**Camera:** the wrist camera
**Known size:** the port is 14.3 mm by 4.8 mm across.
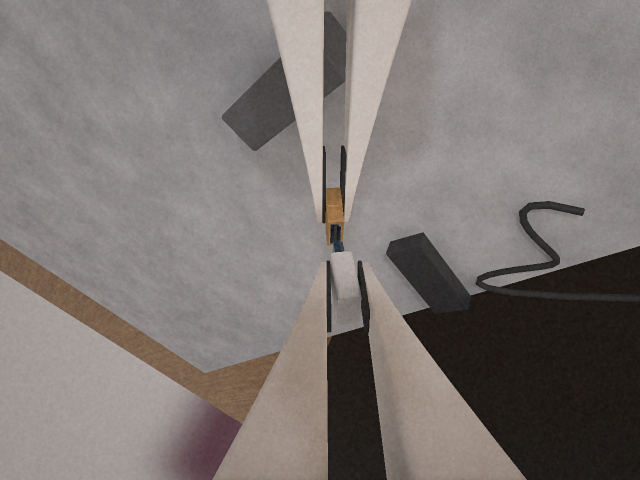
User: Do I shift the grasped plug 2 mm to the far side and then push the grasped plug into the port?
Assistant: No. Swing the grasped plug's rear end 4° left and 4° to the far side, pivoting on its leading end. Then make that move, and guide it straight in.
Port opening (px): (335, 234)
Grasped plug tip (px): (337, 249)
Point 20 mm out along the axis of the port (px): (338, 268)
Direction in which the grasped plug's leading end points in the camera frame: [-0.11, -0.72, 0.69]
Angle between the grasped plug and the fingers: 22°
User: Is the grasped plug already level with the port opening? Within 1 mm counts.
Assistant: No
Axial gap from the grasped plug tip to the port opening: 11 mm
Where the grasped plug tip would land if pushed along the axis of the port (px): (335, 231)
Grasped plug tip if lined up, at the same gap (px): (337, 252)
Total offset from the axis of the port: 2 mm
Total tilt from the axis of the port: 6°
